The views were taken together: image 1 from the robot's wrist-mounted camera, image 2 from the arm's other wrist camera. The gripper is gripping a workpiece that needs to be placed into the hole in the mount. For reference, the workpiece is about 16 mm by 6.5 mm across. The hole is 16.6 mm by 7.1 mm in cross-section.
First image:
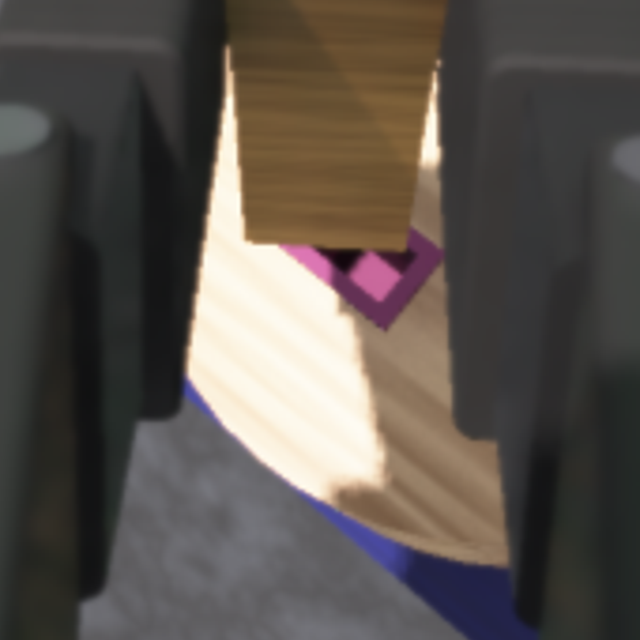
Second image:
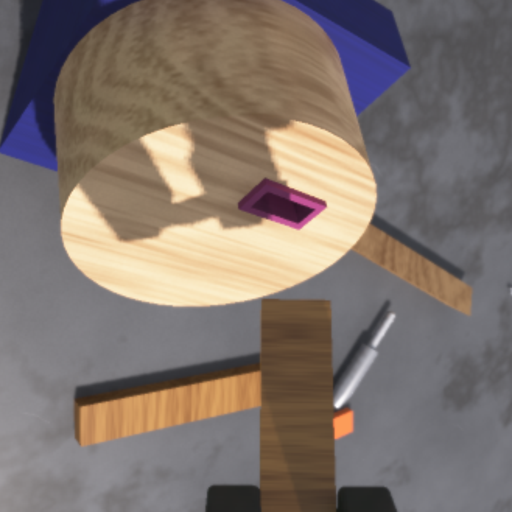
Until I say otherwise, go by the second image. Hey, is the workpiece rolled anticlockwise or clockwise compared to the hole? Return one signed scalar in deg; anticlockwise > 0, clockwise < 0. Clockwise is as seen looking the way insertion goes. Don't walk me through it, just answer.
38
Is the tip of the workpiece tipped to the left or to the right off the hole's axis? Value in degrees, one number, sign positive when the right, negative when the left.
10
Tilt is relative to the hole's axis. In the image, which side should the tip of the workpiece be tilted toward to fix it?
Left
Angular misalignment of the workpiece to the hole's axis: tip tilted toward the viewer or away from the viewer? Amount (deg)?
Toward, 4°
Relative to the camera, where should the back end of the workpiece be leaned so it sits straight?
Toward the camera
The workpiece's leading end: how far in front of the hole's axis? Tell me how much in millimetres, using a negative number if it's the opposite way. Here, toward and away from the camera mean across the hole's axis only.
5.7
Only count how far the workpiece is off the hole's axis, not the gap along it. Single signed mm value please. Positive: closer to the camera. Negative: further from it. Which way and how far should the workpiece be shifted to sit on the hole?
-5.7
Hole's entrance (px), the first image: (344, 235)
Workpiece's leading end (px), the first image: (325, 217)
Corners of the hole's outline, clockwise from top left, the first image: (309, 170), (418, 255), (380, 302), (271, 216)
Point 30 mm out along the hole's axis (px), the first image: (301, 169)
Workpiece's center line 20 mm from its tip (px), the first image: (328, 144)
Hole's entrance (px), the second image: (283, 208)
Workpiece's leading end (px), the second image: (295, 304)
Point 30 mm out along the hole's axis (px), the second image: (305, 308)
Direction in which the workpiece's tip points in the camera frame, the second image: [0.01, -0.94, 0.35]
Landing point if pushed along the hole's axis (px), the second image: (273, 197)
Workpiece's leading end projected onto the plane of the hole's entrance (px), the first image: (367, 280)
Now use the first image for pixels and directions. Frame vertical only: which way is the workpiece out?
Toward the bottom
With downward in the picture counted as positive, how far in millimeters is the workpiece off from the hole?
+5.4 mm
